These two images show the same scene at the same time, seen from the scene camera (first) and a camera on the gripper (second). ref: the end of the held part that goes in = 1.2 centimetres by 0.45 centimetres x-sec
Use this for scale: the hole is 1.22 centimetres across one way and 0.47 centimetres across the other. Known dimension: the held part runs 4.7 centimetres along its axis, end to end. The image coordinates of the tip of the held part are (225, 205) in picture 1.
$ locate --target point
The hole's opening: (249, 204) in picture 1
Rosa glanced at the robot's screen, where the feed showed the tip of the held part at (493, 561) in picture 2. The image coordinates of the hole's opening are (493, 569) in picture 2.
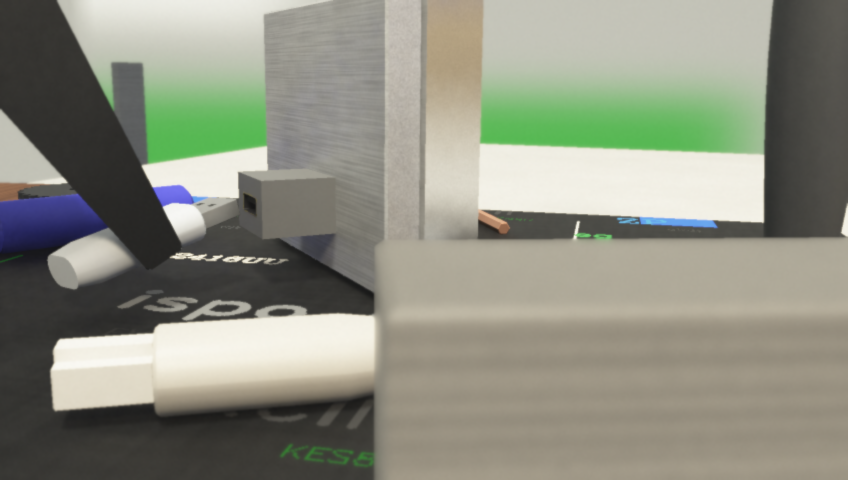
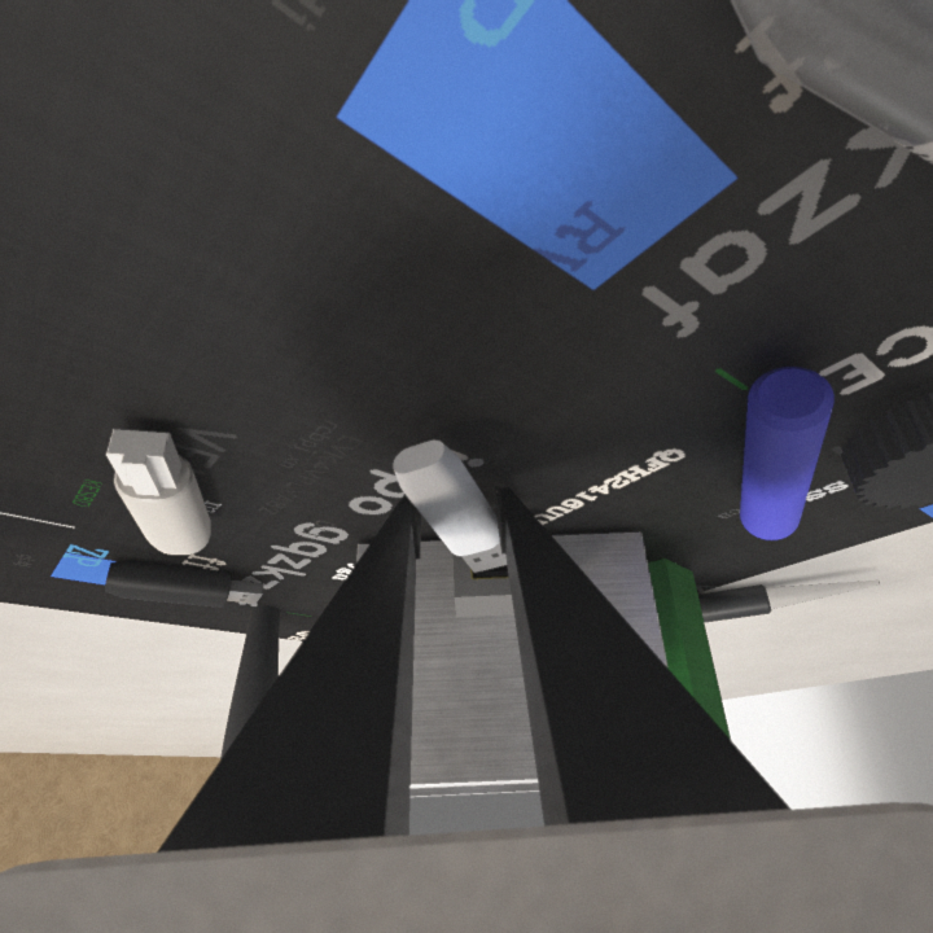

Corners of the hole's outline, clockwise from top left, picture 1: (243, 192), (255, 198), (256, 216), (243, 209)
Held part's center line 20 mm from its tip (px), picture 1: (161, 231)
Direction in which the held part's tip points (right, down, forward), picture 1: [0.63, -0.35, 0.69]
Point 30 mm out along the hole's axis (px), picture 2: (495, 527)
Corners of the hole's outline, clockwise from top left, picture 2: (471, 562), (513, 561), (514, 576), (472, 578)
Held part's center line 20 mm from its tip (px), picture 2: (464, 521)
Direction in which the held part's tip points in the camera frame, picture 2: [0.40, 0.62, 0.68]
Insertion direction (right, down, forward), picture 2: [0.02, 0.49, 0.87]
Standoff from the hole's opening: 7 mm
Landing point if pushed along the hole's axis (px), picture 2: (493, 569)
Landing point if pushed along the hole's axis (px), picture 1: (249, 204)

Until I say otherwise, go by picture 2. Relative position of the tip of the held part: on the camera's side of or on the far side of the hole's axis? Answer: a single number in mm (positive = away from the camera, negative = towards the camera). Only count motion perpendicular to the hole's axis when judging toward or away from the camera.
0

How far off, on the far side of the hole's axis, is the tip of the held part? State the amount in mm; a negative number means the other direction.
0

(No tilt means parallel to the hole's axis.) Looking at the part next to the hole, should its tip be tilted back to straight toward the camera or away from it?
Its tip should be tilted back away from the camera.

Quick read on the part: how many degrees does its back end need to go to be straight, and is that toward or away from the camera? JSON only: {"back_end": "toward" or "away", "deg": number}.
{"back_end": "toward", "deg": 11}

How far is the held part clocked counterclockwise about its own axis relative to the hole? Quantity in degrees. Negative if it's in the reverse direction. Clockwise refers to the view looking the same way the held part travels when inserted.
1

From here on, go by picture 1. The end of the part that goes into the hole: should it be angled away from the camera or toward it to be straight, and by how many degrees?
Toward the camera, 20°

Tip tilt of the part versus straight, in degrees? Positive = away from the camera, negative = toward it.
+20°
